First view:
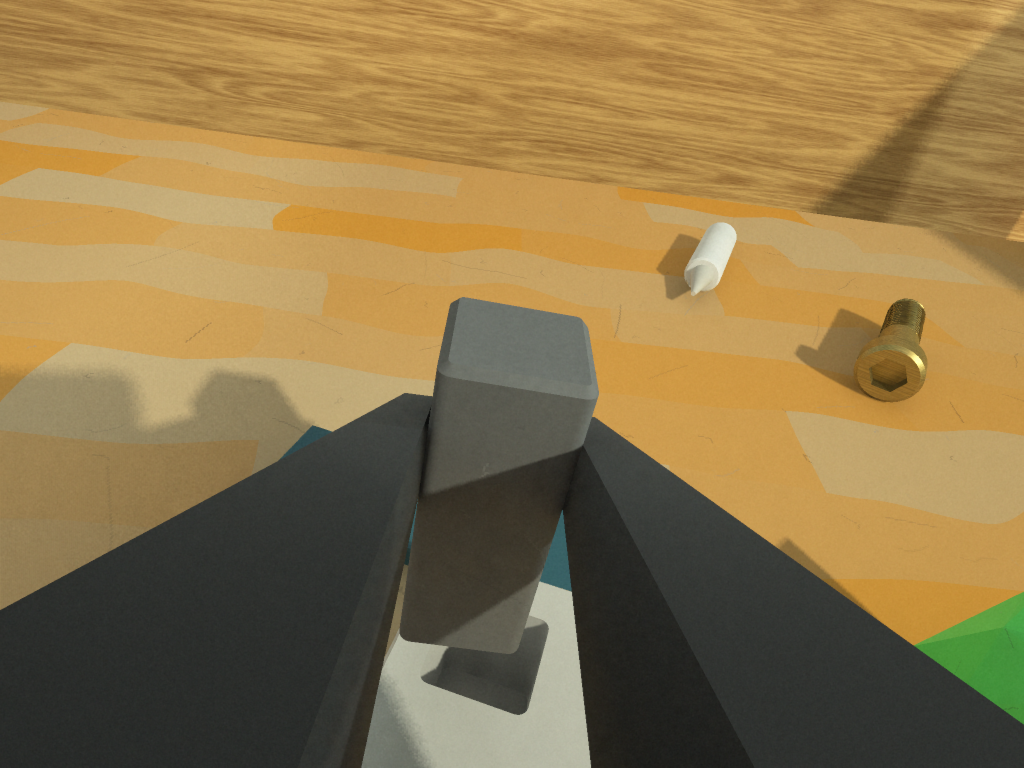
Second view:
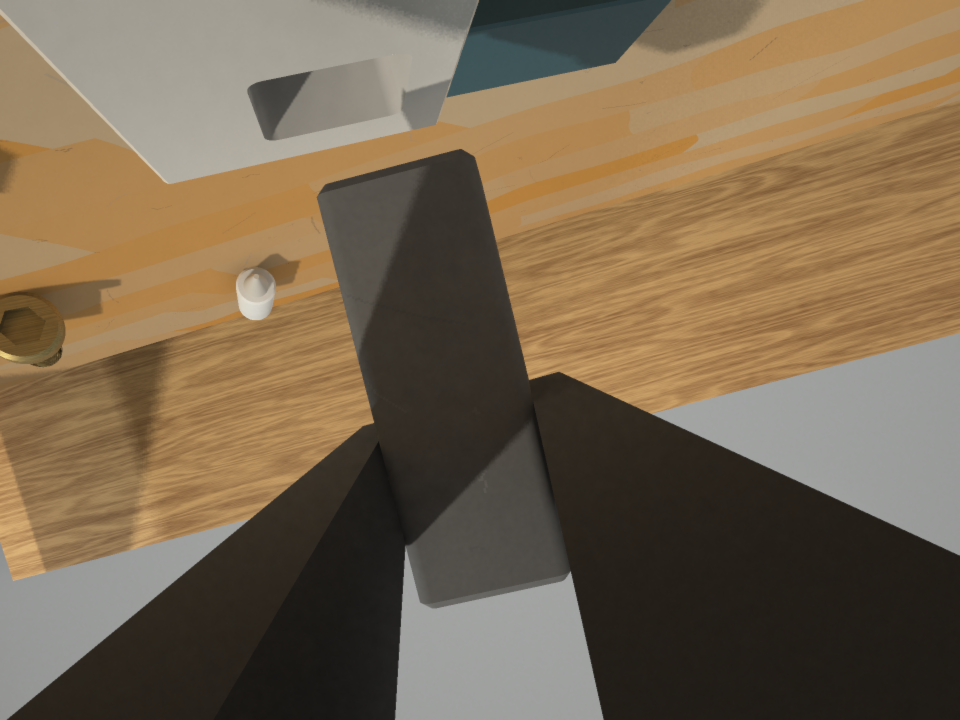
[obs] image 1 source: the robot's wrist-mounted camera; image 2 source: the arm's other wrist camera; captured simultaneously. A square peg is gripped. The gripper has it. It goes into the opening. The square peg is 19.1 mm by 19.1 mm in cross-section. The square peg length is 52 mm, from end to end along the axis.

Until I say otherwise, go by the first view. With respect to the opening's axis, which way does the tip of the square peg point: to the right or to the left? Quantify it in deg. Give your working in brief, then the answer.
Tip at [462, 601]
50 mm back along its center line: [518, 351]
If it were straight, that would be at [502, 351]
The difference has a component of 15.2 px to the right
At about 7.96 px/mm, that's 15.2 / 7.96 = 1.9 mm
Its tail end leans asin(1.9 / 50) = 2° that way, so its tip points to the left
=> left, 2 deg

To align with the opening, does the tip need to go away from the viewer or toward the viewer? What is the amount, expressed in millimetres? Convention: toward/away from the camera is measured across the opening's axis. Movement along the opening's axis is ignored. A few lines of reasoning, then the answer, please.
The first view: tip at [462, 601], opening at [487, 649]
The second view: tip at [404, 181], opening at [333, 100]
Let g be the gap along the axis, d the offset away from the first view's camera, and s the offset to the right in the first view
s ≈ -5.8 mm
In the first view it looks 6.5 mm out along the axis: 0.55 g + 0.83 d + 0.04 s = 6.5
In the second view it looks 11.0 mm out along the axis: 0.94 g + 0.35 d + 0.03 s = 11.0
Solving: g = 11.8 mm, d = 0.3 mm
=> toward, 0.3 mm

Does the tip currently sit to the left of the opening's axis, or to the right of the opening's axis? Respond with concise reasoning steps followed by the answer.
Tip at [462, 601], opening at [487, 649]
Gap along the axis ≈ 11.9 mm
Pushed straight in, it lands at [455, 642]
Its miss has a component of 32.3 px to the left
Scale that way ≈ 5.59 px/mm
Offset = 32.3 / 5.59 = 5.8 mm
=> left

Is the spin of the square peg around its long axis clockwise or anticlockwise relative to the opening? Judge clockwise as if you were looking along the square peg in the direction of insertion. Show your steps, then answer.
Across its tip, its midline runs from [413, 594] to [511, 607]
Matched to the opening, that would run from [416, 584] to [509, 618]
So it's rolled about 14° anticlockwise
=> anticlockwise

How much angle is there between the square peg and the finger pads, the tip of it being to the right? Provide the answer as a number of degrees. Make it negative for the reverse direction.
-2

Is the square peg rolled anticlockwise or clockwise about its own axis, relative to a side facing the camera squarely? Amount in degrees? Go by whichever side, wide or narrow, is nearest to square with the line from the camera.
anticlockwise, 6 deg

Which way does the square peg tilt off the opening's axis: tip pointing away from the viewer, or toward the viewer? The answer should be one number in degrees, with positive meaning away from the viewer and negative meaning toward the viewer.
-1

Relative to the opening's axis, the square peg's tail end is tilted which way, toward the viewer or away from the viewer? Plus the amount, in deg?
away, 1 deg
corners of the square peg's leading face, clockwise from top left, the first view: [419, 555], [512, 568], [510, 652], [405, 638]
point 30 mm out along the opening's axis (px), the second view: [399, 330]
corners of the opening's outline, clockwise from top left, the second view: [244, 84], [413, 50], [401, 113], [266, 142]
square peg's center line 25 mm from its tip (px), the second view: [450, 371]
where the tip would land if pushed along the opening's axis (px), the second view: [377, 88]

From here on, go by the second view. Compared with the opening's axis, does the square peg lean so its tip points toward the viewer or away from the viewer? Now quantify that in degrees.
toward, 1 deg
